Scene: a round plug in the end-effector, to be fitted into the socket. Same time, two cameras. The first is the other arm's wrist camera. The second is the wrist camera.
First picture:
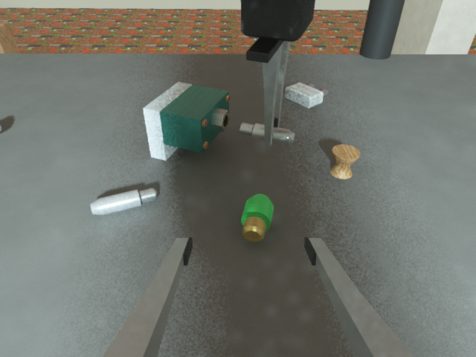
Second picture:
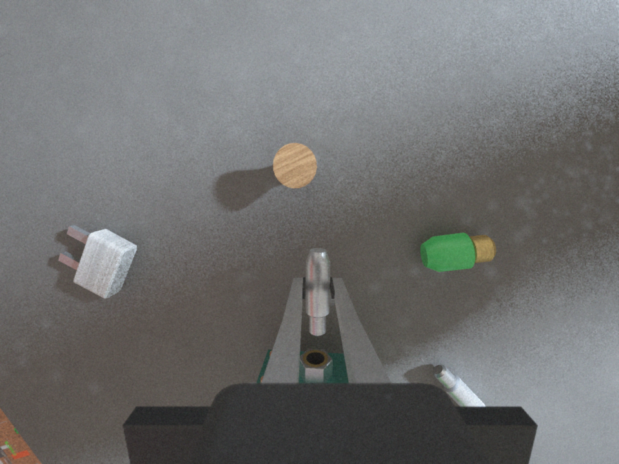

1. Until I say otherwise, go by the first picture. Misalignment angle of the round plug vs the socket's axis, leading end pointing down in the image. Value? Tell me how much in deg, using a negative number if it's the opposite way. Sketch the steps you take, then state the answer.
Leading end at (240, 127)
50 mm back along its center line: (293, 138)
If it were straight, that would be at (293, 138)
The difference has a component of 0.0 px down in the image
At about 1.16 px/mm, that's 0.0 / 1.16 = 0.0 mm
Its tail end leans asin(0.0 / 50) = 0° that way
Answer: 0
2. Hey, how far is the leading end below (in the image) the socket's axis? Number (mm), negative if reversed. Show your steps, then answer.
Leading end at (240, 127), socket at (225, 121)
Gap along the axis ≈ 14.6 mm
Pushed straight in, it lands at (225, 124)
Its miss has a component of 3.8 px down in the image
Scale that way ≈ 1.1 px/mm
Offset = 3.8 / 1.1 = 3.5 mm
Answer: +3.5
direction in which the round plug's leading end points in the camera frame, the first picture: [-0.93, -0.23, 0.28]
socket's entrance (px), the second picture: (315, 358)
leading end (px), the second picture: (317, 332)
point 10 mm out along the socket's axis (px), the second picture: (315, 343)
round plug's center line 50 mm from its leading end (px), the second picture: (318, 250)
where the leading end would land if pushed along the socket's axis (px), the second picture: (317, 354)
